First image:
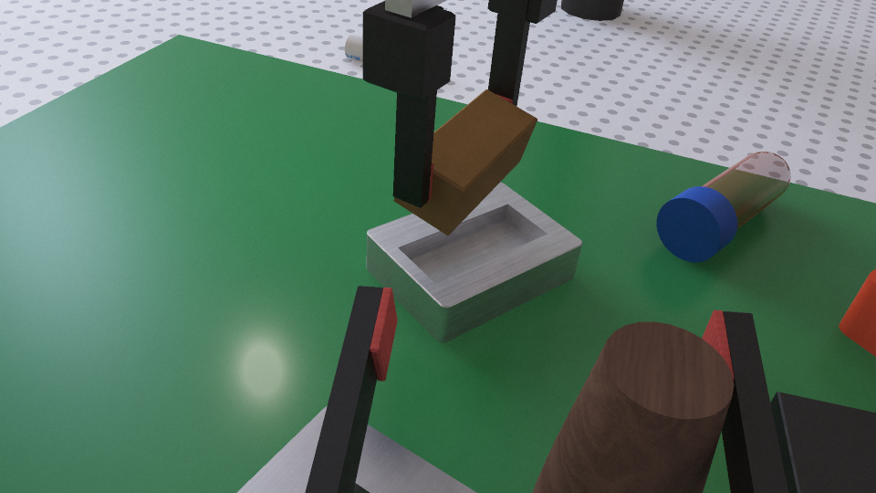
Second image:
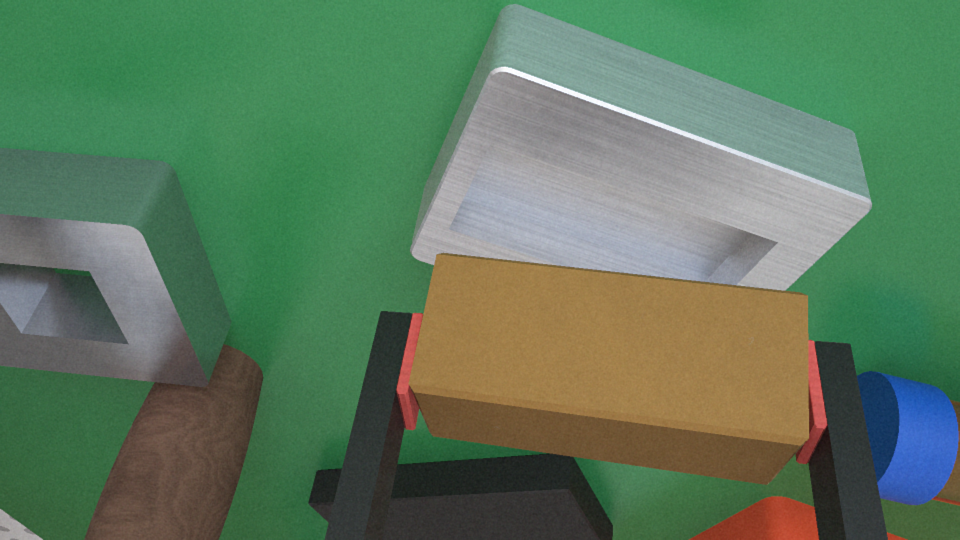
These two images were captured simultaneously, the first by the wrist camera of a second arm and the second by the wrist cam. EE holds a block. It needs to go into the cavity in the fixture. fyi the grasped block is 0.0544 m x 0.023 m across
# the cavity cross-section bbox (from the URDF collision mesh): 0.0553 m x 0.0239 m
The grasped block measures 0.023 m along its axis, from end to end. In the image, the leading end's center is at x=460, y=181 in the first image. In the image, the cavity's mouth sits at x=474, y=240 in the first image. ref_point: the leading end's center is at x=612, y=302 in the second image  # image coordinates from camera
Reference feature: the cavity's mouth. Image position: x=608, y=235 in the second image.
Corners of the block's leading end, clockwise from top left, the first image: x=396, y=202, x=471, y=136, x=516, y=163, x=446, y=235
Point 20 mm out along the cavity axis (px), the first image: x=480, y=197
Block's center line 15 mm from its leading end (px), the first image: x=470, y=151
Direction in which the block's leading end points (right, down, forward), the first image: [-0.23, 0.65, 0.73]
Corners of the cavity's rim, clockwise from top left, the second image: x=491, y=143, x=778, y=242, x=708, y=313, x=448, y=229
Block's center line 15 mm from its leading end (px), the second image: x=602, y=391
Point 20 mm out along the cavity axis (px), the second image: x=606, y=322
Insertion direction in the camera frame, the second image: [0.13, -0.75, 0.64]
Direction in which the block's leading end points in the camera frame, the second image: [0.17, -0.88, 0.45]
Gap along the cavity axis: 23.0 mm
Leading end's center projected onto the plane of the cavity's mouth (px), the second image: x=615, y=200
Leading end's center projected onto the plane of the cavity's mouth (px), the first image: x=454, y=231
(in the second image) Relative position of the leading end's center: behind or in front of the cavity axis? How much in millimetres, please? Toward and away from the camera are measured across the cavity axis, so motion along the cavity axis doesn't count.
9.2 mm in front
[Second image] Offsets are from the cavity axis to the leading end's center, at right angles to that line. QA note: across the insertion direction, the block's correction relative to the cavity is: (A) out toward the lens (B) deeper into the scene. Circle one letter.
B
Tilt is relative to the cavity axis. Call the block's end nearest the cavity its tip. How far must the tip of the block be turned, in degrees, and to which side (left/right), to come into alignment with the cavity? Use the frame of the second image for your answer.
4 degrees, left
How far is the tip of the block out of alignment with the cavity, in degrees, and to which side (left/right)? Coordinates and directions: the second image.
4 degrees, right
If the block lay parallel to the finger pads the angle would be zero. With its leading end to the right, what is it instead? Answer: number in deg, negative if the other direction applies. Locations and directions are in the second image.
3
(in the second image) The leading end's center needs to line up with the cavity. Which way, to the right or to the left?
Left
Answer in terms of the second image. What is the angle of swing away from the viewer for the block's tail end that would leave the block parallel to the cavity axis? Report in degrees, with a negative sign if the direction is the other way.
-13
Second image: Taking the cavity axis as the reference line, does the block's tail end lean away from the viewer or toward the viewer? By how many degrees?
13° away
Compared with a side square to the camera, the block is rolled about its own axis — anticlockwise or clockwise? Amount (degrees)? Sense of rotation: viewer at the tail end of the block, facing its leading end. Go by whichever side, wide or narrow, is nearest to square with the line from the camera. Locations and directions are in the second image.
1° clockwise
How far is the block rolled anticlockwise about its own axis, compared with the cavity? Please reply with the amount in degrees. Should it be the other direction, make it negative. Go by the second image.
22
